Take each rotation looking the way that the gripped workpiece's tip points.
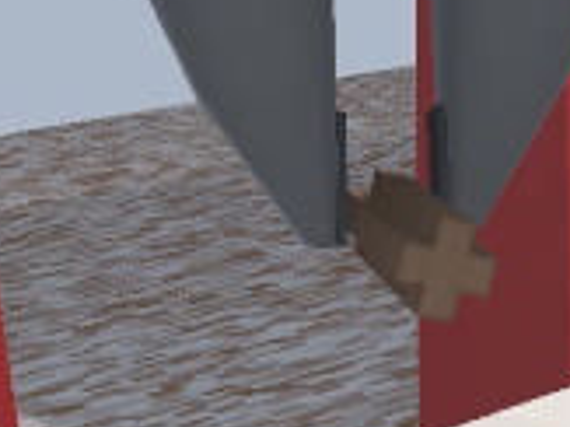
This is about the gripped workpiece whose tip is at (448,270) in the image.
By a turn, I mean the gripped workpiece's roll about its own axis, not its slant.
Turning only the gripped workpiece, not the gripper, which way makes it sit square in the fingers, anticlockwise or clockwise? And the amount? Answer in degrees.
16.4 deg clockwise
